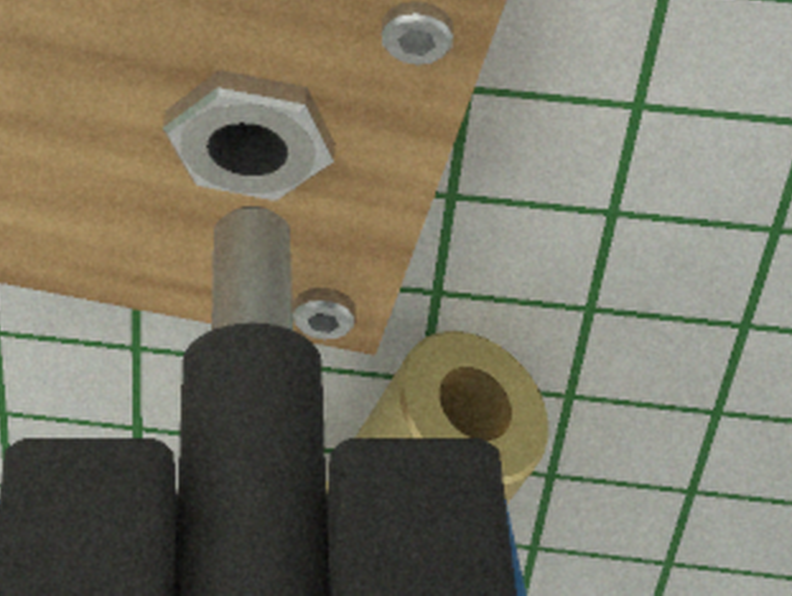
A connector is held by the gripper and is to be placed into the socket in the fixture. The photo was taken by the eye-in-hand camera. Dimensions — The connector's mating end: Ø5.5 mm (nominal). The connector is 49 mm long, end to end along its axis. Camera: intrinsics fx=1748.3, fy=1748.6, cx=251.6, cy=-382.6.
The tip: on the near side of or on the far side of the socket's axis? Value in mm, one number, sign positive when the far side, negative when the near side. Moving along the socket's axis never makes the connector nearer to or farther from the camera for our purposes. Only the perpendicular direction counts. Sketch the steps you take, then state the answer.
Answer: Tip at (252, 222), socket at (247, 149)
Gap along the axis ≈ 7.7 mm
Pushed straight in, it lands at (262, 135)
Its miss has a component of 15.7 px to the near side
Scale that way ≈ 8.58 px/mm
Offset = 15.7 / 8.58 = 1.8 mm
So: -1.8

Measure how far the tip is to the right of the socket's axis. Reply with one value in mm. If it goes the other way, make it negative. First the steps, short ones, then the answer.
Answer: Tip at (252, 222), socket at (247, 149)
Gap along the axis ≈ 7.7 mm
Pushed straight in, it lands at (262, 135)
Its miss has a component of 13.0 px right
Scale that way ≈ 13.19 px/mm
Offset = 13.0 / 13.19 = 1.0 mm
So: 1.0

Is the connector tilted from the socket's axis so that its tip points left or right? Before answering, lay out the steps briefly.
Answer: Tip at (252, 222)
20 mm back along its center line: (252, 496)
If it were straight, that would be at (220, 493)
The difference has a component of 32.3 px right
At about 16.01 px/mm, that's 32.3 / 16.01 = 2.0 mm
Its back end leans asin(2.0 / 20) = 6° that way, so its tip points left
So: Left

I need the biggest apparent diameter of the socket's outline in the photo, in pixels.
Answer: 82 px

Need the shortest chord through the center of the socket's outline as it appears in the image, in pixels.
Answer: 53 px

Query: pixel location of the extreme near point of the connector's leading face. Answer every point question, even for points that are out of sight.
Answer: (254, 205)

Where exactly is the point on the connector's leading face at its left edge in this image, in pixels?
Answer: (225, 221)

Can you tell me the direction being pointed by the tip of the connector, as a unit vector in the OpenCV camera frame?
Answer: [0.00, -0.57, 0.82]

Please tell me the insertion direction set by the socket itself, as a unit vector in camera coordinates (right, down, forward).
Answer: [0.10, -0.56, 0.82]

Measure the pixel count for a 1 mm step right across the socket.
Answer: 13.1

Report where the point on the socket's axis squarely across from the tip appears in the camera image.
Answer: (236, 236)

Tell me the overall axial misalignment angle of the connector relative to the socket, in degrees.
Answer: 6 degrees
